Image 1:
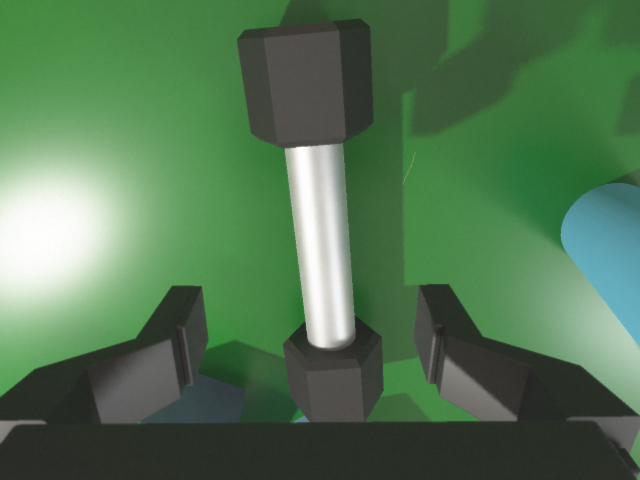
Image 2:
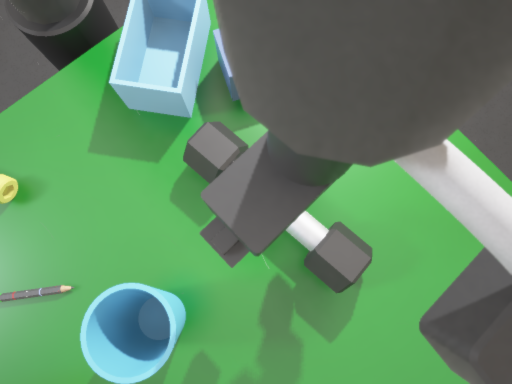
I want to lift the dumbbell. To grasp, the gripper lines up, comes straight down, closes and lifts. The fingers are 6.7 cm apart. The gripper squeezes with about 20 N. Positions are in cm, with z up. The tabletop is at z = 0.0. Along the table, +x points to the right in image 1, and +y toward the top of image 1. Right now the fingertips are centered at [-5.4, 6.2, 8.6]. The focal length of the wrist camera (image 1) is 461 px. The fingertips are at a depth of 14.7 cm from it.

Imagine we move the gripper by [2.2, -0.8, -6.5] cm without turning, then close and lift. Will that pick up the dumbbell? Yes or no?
Yes
